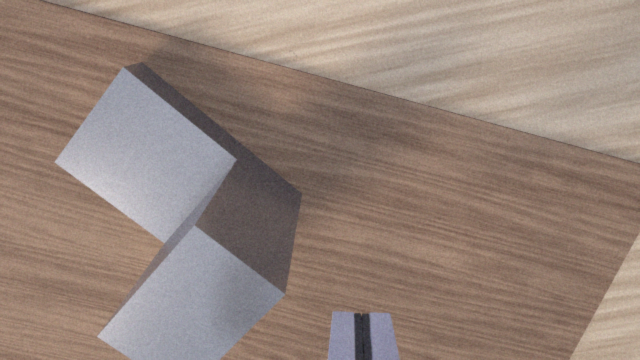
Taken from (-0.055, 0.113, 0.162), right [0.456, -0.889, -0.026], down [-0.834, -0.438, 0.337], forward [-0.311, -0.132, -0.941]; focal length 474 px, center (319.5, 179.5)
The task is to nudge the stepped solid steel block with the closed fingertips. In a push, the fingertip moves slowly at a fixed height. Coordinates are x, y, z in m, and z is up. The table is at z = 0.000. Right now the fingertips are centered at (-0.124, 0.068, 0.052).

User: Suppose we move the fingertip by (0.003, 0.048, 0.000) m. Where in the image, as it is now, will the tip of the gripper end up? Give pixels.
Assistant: (204, 241)

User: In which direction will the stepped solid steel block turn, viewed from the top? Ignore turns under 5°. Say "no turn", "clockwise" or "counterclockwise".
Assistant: counterclockwise

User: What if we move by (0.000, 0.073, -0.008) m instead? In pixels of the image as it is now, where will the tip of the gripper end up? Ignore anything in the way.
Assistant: (124, 199)

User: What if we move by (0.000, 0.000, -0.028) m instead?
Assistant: (355, 272)

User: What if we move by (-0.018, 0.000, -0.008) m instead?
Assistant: (329, 352)
